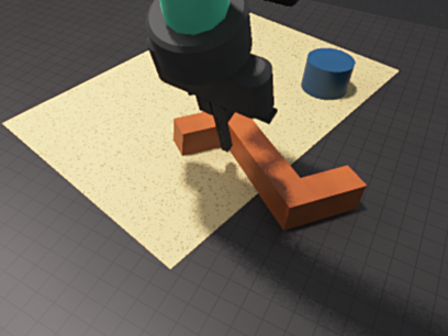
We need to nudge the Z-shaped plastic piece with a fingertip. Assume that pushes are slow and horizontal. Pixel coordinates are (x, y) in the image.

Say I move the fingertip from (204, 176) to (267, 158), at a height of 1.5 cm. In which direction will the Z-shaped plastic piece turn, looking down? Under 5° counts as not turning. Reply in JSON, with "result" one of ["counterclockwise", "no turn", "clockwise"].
{"result": "no turn"}
